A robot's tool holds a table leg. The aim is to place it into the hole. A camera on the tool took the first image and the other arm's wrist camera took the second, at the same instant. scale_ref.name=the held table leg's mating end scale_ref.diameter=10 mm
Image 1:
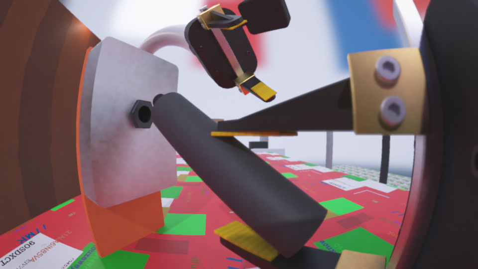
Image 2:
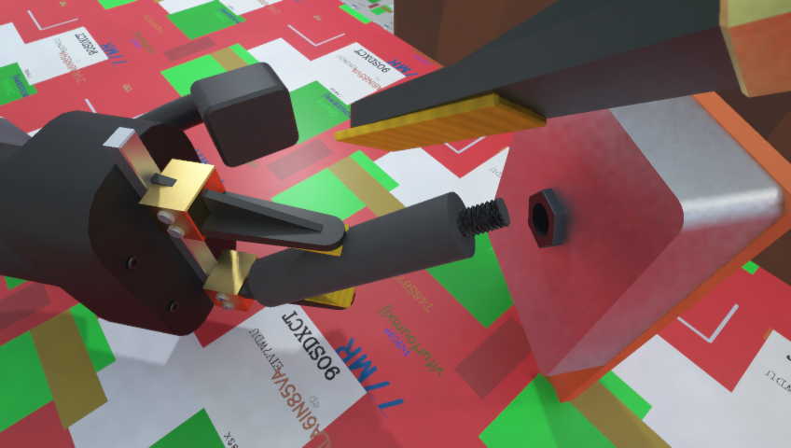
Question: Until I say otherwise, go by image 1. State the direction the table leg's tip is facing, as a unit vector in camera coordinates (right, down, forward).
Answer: [-0.70, -0.53, 0.48]
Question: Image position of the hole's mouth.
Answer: (144, 114)
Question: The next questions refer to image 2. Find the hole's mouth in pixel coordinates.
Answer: (540, 219)
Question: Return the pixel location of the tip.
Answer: (505, 211)
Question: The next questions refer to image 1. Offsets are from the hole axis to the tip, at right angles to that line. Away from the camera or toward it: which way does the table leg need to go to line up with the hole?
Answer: toward
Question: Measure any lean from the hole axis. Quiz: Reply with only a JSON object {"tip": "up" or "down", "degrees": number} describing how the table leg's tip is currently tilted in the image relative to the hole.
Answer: {"tip": "up", "degrees": 28}
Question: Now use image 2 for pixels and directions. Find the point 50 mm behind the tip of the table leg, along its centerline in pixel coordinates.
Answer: (373, 250)
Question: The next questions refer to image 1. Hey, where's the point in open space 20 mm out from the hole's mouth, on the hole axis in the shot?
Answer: (165, 111)
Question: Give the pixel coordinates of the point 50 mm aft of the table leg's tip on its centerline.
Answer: (206, 146)
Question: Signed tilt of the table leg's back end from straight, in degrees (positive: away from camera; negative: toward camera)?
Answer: -21°
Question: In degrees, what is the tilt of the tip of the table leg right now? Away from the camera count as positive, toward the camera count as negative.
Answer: +21°
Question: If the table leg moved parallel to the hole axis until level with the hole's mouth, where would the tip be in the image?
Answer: (145, 103)
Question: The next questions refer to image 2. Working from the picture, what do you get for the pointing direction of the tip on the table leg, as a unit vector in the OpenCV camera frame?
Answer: [0.86, -0.27, -0.44]
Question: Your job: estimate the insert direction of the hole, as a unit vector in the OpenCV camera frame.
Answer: [0.98, -0.14, 0.12]
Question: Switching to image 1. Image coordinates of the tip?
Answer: (159, 100)
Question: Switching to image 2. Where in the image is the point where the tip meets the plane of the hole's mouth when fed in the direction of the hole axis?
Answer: (547, 205)
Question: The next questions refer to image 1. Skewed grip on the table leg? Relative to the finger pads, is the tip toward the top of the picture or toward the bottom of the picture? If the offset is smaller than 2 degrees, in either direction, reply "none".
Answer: Up
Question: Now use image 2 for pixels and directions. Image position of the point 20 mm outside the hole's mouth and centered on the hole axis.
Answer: (482, 228)
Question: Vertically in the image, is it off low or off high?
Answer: High
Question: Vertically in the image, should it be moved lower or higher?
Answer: Lower
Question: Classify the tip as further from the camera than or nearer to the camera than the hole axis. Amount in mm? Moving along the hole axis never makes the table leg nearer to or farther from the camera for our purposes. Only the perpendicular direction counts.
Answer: Nearer, 6.2 mm
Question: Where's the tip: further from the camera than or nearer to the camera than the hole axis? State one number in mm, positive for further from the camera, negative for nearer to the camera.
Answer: -6.2
